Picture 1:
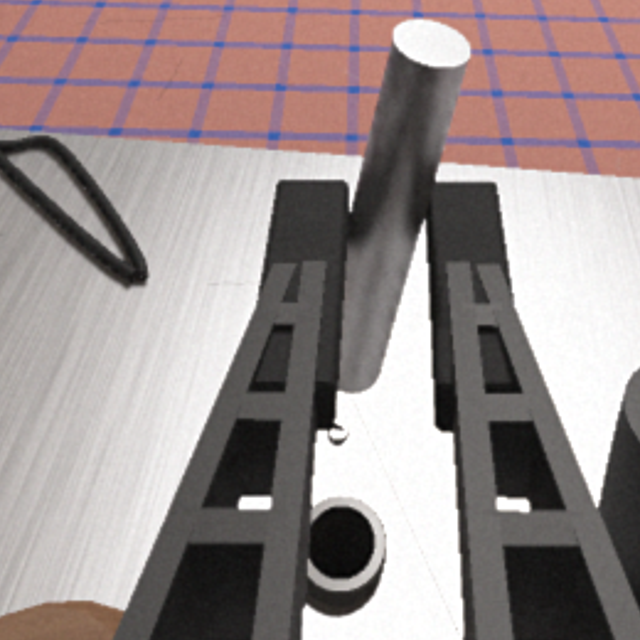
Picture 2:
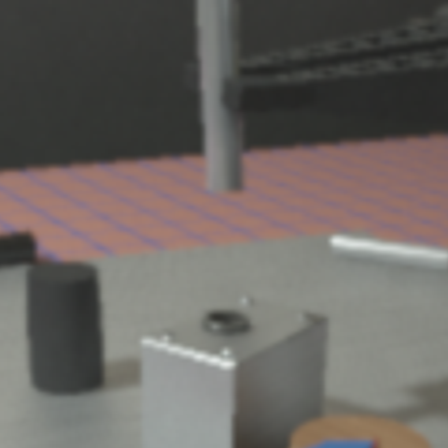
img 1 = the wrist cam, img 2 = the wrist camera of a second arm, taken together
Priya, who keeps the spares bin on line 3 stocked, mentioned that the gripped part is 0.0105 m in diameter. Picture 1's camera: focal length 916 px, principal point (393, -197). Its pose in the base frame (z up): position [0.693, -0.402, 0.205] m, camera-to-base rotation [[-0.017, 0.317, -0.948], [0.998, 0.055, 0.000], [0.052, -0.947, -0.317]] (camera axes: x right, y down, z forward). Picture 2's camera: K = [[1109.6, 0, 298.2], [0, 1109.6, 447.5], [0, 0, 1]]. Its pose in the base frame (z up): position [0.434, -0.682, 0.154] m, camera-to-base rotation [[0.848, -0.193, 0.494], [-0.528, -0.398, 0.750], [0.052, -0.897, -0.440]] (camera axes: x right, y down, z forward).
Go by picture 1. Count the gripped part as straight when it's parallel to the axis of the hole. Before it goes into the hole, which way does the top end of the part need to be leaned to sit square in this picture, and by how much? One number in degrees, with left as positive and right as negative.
9°

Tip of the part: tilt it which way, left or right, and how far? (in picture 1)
9° to the right

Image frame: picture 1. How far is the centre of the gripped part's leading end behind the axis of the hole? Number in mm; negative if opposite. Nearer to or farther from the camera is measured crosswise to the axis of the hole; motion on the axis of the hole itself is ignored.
1

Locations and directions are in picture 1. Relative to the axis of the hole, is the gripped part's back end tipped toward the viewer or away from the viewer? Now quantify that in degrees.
0°
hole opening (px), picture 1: (341, 541)
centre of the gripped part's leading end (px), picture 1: (348, 362)
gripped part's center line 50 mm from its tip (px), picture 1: (419, 91)
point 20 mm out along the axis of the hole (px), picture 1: (345, 454)
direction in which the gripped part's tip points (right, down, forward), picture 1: [-0.21, 0.93, 0.31]
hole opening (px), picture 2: (225, 317)
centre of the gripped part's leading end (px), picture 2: (226, 191)
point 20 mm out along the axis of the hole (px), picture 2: (227, 253)
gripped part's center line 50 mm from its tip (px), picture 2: (216, 3)
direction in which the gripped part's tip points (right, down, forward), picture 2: [0.03, 0.95, 0.32]
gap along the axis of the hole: 38 mm
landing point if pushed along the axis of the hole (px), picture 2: (223, 318)
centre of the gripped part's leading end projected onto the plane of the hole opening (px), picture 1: (340, 536)

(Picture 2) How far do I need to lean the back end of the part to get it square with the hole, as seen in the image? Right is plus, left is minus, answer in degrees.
4°
